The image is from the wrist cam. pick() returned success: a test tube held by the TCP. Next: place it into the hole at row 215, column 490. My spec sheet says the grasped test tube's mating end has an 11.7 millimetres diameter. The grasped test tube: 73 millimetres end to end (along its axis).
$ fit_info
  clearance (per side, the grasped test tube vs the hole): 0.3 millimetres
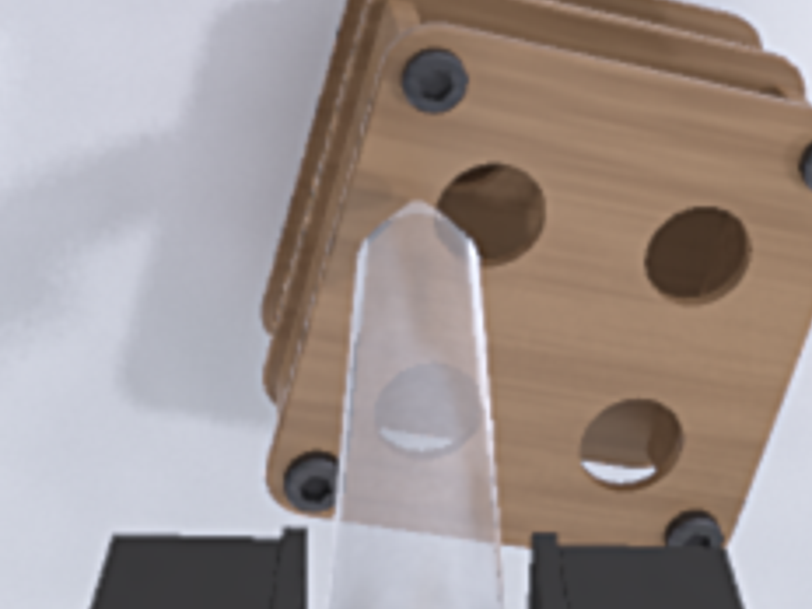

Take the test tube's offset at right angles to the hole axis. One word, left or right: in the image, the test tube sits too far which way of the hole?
left
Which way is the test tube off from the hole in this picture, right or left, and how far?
Left, 7 mm
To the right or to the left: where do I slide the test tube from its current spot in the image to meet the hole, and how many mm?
To the right, 7 mm
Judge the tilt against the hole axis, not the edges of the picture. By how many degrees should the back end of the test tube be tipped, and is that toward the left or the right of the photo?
7°, toward the right.
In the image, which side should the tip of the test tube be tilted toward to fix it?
Left
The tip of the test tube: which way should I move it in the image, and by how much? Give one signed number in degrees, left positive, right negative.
7°
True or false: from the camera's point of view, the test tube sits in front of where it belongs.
True
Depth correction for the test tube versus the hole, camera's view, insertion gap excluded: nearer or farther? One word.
farther
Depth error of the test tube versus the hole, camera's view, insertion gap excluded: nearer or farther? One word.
nearer
